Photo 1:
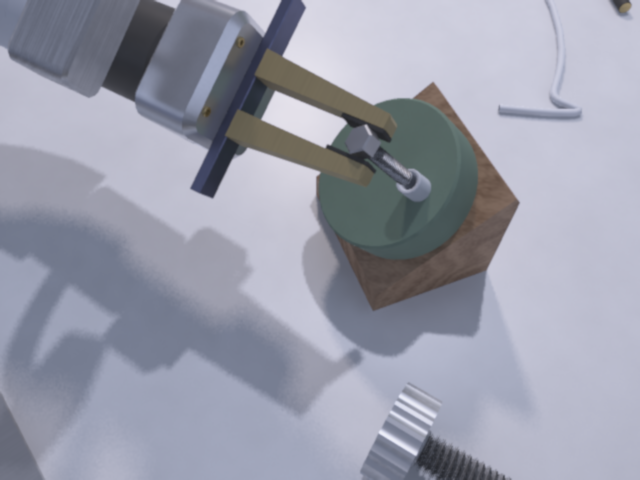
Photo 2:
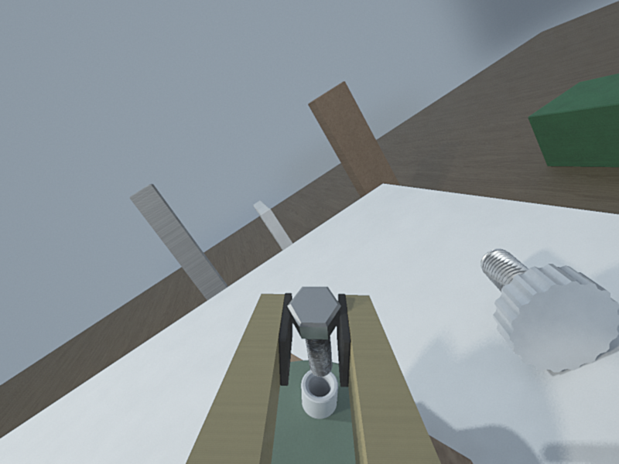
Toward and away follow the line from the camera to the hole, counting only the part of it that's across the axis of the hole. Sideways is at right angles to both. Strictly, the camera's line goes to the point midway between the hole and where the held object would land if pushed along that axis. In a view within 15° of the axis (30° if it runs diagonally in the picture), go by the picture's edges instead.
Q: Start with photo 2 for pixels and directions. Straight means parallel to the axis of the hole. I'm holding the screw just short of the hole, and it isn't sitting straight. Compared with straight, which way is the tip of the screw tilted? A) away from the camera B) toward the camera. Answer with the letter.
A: A

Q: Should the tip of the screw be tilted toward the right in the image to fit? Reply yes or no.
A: no

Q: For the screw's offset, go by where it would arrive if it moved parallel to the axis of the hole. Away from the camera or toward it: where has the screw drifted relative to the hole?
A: Away from it

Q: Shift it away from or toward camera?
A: Toward
